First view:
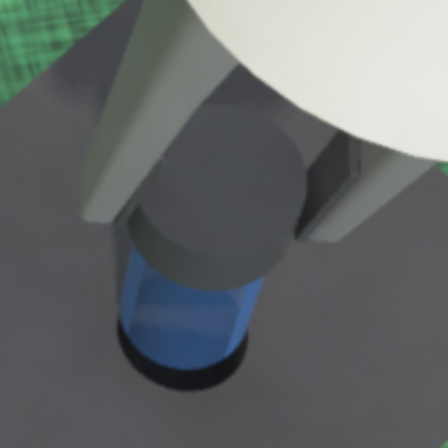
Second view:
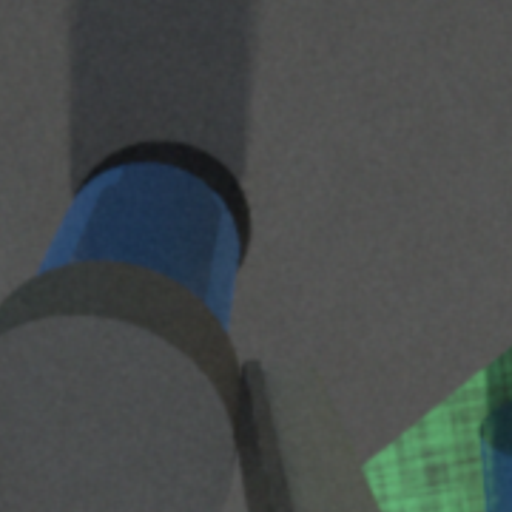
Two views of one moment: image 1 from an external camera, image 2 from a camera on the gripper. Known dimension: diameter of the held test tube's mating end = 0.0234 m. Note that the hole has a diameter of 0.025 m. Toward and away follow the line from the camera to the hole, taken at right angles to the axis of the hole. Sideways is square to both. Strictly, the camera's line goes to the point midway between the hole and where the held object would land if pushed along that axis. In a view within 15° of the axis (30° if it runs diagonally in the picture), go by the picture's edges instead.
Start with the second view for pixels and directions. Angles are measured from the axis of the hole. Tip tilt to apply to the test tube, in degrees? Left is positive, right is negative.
+6°
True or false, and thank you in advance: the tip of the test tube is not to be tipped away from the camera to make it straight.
False
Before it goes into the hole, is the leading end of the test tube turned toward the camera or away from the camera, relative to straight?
toward
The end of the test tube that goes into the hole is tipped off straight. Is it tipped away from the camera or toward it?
toward
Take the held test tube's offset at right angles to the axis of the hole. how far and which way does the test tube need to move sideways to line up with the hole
1 mm right
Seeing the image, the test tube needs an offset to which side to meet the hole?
The right
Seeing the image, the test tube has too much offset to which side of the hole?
The left
